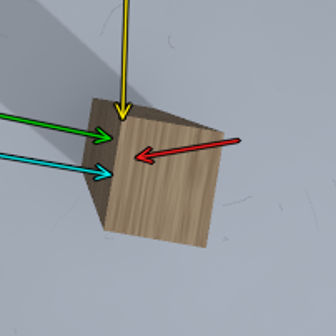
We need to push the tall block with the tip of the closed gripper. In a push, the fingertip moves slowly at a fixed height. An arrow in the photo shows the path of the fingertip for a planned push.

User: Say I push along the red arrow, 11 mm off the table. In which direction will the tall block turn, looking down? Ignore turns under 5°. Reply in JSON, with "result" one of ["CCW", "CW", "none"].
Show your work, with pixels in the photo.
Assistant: The push goes from (238, 140) to (137, 157).
In the photo, it goes mostly left.
The center of mass is at (135, 154). Projected to the push's height, it's at (121, 141).
The push's line passes below the center of mass.
Pushing left, below the center of mass, turns it clockwise.
Answer: {"result": "CW"}
